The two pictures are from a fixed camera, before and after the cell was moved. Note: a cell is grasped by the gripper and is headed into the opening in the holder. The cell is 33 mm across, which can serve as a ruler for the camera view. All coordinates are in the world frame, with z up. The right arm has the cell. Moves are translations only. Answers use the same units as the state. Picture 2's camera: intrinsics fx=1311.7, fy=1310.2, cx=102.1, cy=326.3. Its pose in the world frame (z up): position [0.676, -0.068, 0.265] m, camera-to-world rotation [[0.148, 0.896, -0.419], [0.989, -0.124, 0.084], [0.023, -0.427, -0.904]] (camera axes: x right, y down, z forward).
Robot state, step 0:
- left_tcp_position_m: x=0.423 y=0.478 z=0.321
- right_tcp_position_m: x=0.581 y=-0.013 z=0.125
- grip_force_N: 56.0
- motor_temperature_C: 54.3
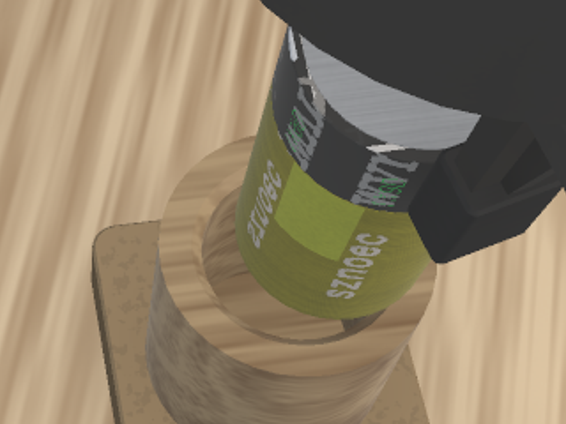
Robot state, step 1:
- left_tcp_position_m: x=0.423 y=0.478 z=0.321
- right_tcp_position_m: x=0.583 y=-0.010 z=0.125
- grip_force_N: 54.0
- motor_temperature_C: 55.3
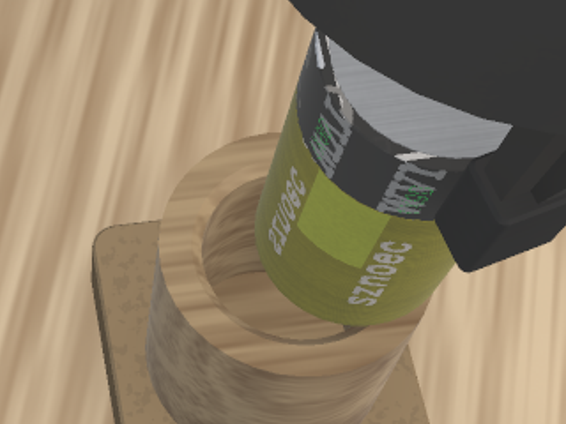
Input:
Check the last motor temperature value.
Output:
55.3 C
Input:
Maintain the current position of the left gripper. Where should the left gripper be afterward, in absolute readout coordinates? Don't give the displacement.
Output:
x=0.423 y=0.478 z=0.321
